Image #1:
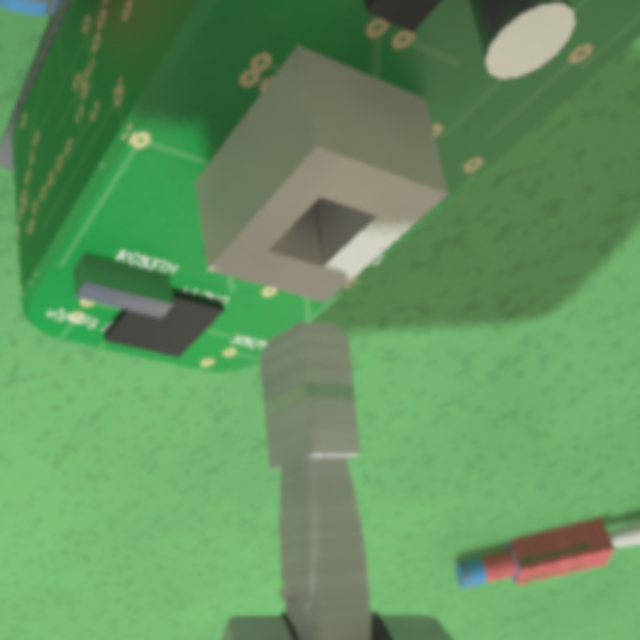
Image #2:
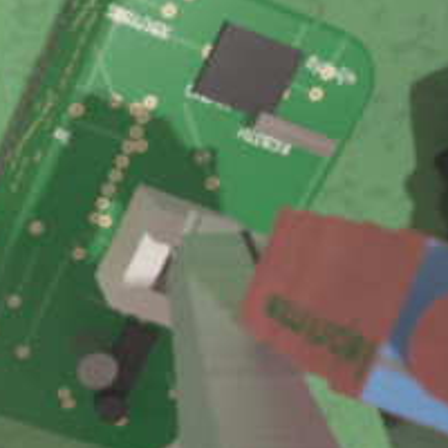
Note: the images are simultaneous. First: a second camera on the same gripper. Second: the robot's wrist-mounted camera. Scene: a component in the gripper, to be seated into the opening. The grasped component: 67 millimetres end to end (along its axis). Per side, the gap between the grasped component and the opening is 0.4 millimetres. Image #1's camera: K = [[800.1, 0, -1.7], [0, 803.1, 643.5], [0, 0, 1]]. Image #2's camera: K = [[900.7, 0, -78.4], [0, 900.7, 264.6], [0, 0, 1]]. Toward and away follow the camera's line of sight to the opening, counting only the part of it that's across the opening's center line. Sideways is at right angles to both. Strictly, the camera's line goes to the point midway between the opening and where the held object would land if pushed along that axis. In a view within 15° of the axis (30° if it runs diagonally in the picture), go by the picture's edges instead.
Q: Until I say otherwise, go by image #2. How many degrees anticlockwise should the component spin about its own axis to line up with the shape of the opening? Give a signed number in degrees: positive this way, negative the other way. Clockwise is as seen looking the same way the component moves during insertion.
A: -1
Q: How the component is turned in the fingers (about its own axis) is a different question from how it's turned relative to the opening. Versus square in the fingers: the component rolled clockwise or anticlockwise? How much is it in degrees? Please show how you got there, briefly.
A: Across its tip, its midline runs from (193, 257) to (207, 223)
Square in the fingers, that would run from (200, 258) to (201, 222)
So it's rolled about 20° clockwise
So: Clockwise, 20 degrees
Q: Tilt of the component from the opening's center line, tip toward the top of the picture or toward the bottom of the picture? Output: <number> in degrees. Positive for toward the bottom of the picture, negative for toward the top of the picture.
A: 15
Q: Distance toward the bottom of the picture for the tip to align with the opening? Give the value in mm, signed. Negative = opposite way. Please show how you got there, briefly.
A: Tip at (200, 240), opening at (183, 276)
Gap along the axis ≈ 4.7 mm
Pushed straight in, it lands at (188, 225)
Its miss has a component of 50.8 px toward the top of the picture
Scale that way ≈ 8.18 px/mm
Offset = 50.8 / 8.18 = 6.2 mm
So: 6.2
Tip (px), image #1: (301, 332)
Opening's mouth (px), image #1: (321, 234)
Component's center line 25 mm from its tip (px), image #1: (328, 617)
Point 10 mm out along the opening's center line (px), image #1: (340, 340)
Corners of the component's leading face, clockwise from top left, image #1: (268, 339), (300, 321), (335, 324), (303, 342)
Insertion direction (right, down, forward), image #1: [-0.05, -0.96, 0.27]
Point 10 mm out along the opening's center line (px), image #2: (209, 313)
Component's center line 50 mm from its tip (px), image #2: (439, 335)
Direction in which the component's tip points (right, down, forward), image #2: [0.05, -0.13, 0.99]
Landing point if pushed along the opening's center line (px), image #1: (294, 287)
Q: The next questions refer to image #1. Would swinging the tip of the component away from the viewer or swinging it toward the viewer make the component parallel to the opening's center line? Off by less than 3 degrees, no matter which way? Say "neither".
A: Away
